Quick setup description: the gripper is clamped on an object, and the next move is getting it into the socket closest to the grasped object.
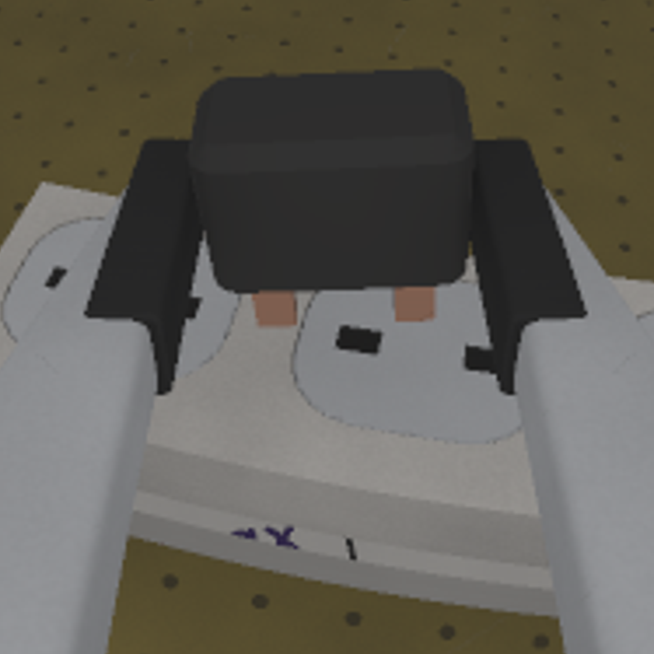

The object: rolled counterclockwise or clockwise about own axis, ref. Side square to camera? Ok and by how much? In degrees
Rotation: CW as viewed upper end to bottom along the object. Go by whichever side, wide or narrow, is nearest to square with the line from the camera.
Clockwise, 3°
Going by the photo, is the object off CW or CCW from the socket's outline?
It's off 12° CCW.
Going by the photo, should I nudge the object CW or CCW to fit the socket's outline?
Nudge it 12° CW.
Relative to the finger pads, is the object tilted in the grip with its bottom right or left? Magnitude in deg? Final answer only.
Right, 3°
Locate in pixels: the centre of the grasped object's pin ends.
(345, 316)
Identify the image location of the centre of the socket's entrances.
(422, 350)
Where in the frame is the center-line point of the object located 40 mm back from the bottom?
(330, 125)
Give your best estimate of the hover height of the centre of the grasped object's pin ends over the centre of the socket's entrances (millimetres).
10 mm
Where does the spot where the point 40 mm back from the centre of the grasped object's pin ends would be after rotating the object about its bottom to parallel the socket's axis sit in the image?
(353, 128)
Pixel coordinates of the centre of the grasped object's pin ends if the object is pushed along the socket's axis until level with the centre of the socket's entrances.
(344, 351)
